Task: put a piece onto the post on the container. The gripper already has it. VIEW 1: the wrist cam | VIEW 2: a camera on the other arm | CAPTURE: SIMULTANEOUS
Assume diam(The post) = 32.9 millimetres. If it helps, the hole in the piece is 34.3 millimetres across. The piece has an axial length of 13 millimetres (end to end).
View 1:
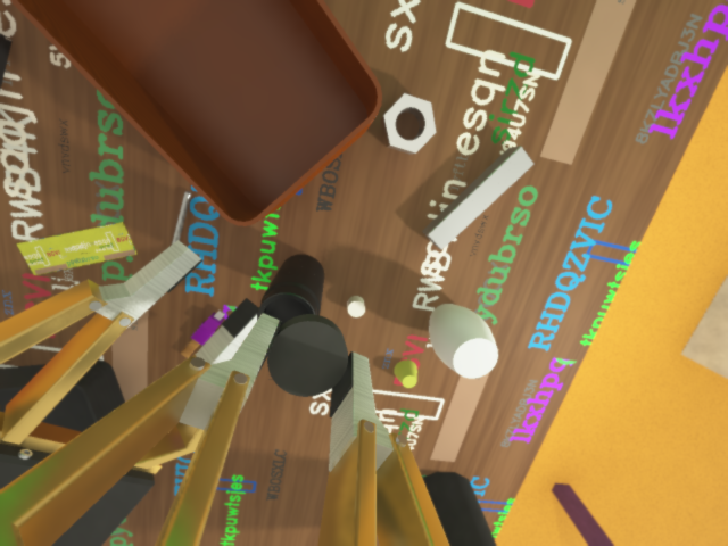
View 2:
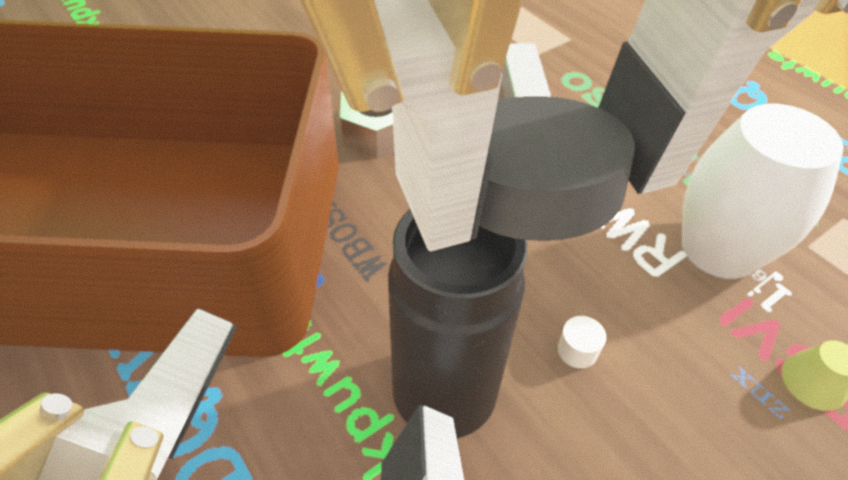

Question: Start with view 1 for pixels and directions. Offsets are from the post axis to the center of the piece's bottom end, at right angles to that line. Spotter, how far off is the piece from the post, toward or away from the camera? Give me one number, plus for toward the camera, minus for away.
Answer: -5.9 mm
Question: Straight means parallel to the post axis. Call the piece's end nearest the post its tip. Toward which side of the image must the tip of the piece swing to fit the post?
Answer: Right
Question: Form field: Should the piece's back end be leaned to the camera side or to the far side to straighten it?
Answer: The back end should be leaned 11° to the far side.
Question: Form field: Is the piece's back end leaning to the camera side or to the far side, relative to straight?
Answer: The back end leans 11° to the camera side.
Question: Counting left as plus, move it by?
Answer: 15.4 mm
